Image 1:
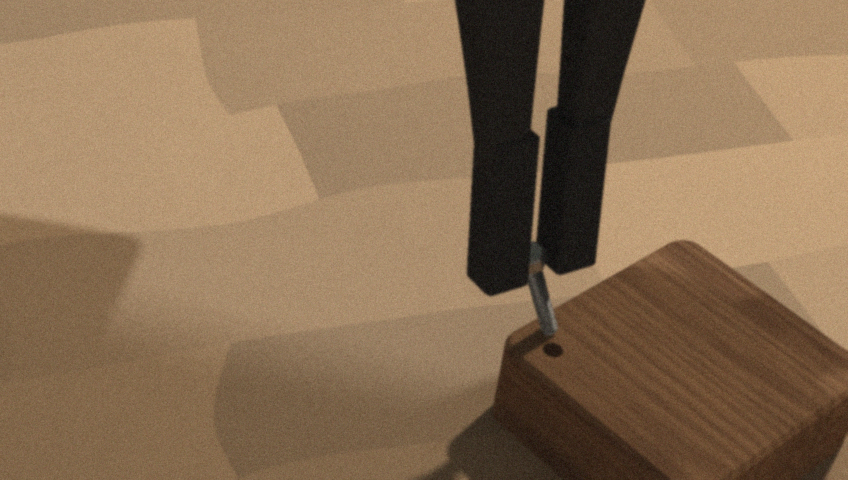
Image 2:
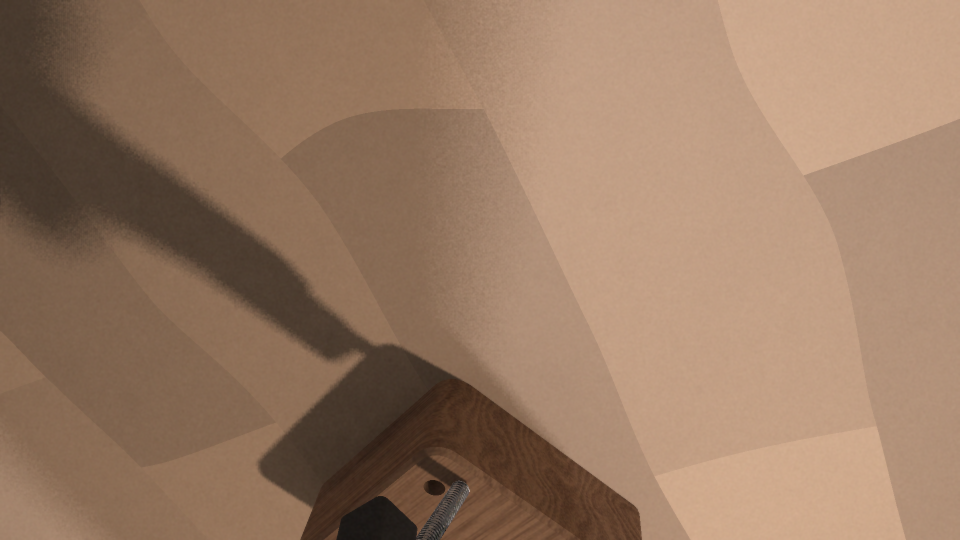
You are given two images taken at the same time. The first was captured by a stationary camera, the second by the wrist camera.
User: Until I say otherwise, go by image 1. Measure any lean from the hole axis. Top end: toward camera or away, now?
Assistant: toward
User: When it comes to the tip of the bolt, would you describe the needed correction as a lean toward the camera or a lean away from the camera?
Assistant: Toward
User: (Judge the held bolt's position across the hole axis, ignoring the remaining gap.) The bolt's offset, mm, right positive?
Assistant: -2 mm
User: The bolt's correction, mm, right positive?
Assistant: 2 mm
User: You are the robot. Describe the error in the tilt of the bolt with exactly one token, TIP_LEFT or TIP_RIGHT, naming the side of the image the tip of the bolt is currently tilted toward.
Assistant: TIP_RIGHT
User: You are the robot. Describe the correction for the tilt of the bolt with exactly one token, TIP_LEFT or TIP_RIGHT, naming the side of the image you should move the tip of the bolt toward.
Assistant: TIP_LEFT
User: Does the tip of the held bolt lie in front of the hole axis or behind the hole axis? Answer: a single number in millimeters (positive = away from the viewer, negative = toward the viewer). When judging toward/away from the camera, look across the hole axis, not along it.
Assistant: 6
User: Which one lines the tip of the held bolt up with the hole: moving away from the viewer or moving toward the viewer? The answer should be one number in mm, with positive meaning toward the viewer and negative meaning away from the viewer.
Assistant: 6
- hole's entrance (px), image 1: (552, 349)
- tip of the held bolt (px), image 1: (549, 328)
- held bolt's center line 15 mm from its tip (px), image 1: (538, 288)
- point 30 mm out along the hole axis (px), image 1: (574, 248)
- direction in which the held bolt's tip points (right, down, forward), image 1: [0.22, 0.63, 0.74]
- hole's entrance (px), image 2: (434, 487)
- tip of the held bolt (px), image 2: (460, 488)
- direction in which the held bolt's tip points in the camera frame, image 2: [0.30, -0.21, 0.93]
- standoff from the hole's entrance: 1 mm
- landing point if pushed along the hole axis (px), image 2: (461, 485)
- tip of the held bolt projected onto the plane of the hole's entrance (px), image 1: (548, 331)
